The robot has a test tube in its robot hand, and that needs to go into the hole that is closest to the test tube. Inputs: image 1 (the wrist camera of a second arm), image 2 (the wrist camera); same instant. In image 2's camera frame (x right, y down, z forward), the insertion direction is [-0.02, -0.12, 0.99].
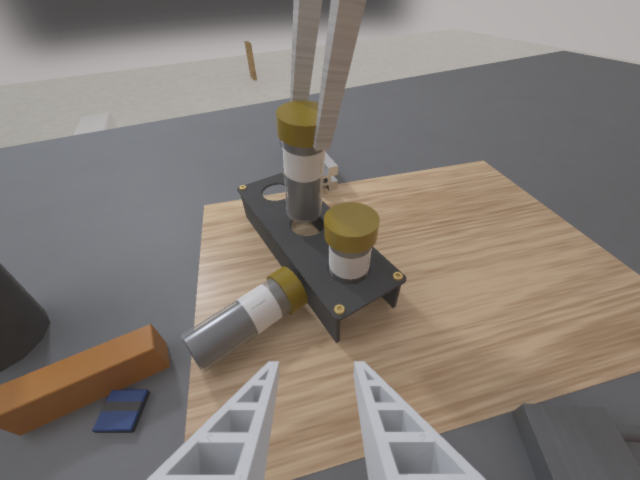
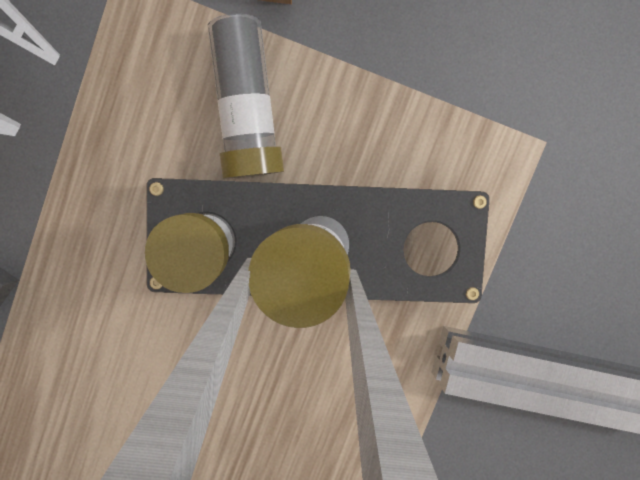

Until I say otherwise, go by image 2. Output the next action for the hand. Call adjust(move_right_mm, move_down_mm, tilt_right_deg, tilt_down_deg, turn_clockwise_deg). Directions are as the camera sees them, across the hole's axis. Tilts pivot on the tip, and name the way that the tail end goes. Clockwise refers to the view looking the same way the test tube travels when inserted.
adjust(-0.3, 2.4, 7, -1, 0)
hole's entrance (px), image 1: (307, 223)
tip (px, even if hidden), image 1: (303, 211)
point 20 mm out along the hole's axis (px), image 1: (306, 203)
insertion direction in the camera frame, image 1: [0.03, 0.73, 0.69]
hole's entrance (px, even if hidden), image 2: (319, 245)
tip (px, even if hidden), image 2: (320, 244)
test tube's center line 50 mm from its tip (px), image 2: (308, 262)
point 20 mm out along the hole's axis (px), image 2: (320, 251)
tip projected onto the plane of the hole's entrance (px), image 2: (320, 240)
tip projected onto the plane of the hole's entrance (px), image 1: (304, 224)
